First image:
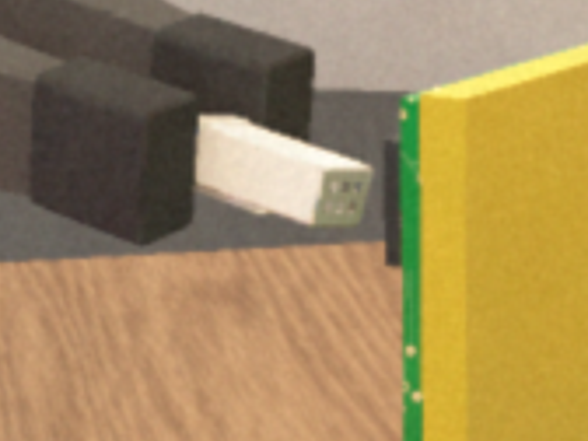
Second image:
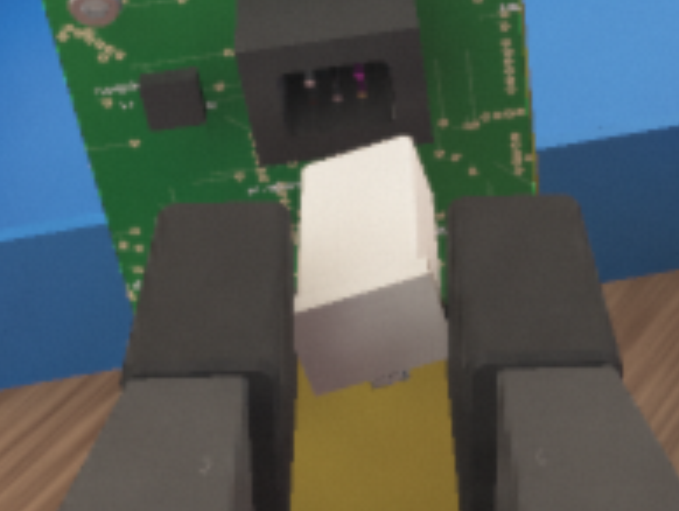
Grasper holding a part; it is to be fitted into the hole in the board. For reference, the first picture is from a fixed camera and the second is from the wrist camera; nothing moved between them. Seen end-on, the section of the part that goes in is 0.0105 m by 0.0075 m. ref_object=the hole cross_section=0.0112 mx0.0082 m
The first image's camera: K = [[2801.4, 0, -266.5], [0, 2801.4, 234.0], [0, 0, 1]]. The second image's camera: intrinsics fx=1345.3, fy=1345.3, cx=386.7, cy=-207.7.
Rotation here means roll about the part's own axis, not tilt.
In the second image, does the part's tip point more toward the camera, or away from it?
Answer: away
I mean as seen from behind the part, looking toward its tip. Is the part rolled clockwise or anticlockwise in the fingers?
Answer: anticlockwise
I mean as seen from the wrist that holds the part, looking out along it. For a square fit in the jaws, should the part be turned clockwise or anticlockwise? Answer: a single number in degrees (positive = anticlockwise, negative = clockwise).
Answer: -18
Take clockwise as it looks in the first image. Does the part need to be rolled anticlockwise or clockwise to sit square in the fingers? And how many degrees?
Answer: 18 degrees anticlockwise
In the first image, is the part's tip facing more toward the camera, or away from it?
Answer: toward
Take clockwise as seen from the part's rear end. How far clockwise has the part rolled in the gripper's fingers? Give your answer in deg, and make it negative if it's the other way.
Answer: -18
